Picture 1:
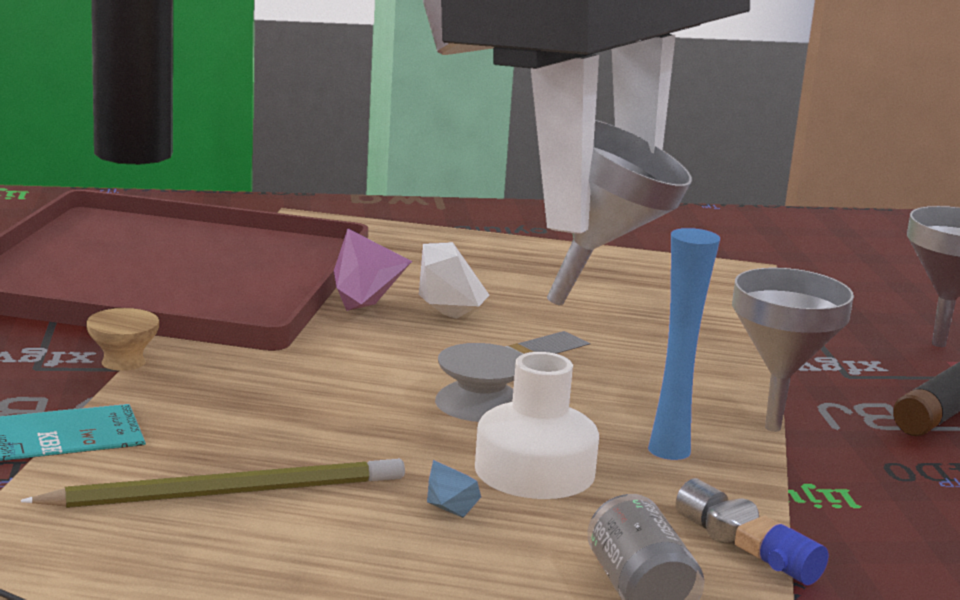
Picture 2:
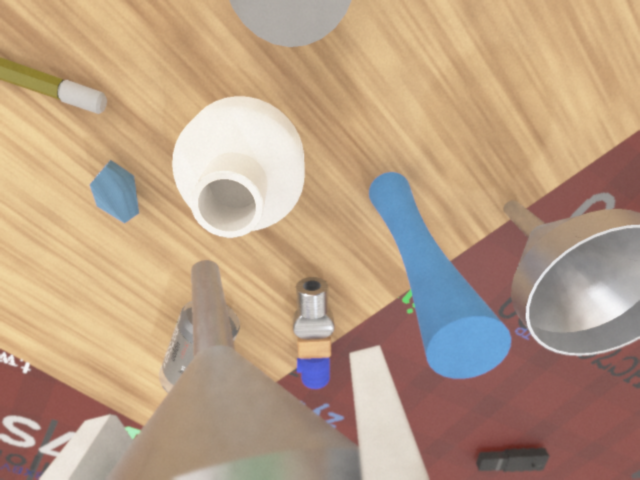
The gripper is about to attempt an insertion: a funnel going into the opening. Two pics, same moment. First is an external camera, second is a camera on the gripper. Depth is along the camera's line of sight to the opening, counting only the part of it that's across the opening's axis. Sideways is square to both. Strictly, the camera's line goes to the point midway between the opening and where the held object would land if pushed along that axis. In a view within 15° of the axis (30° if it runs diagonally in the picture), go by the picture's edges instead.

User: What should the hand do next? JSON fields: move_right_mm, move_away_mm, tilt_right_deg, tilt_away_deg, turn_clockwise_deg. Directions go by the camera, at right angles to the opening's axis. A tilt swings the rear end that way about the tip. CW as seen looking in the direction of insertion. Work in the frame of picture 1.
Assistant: {"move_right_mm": -1.9, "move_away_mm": 4.7, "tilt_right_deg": -20, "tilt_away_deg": 2, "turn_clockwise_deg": 0}
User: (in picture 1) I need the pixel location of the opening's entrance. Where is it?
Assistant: (544, 362)
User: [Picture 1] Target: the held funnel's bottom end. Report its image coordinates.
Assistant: (555, 300)
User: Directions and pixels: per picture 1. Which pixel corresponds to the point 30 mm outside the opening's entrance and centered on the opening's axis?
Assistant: (550, 288)
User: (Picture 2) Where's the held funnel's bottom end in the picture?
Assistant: (205, 269)
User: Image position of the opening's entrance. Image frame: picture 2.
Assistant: (227, 206)
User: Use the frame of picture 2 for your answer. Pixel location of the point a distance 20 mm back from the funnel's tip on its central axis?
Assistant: (212, 337)
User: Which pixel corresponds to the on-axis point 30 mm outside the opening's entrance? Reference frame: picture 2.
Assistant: (207, 259)
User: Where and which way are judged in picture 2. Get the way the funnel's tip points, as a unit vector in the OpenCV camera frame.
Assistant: [-0.27, -0.69, 0.68]
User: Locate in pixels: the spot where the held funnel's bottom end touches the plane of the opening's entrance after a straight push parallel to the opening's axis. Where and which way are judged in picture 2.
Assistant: (222, 220)
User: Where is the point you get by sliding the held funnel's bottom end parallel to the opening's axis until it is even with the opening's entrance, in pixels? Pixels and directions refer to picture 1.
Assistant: (549, 368)
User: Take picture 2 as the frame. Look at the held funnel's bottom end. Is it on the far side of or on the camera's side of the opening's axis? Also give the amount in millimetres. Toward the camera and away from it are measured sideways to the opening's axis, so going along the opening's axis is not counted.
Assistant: 5.1 mm to the far side
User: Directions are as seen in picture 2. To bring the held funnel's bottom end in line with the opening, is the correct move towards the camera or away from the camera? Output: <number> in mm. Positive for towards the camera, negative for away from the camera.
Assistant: 5.1
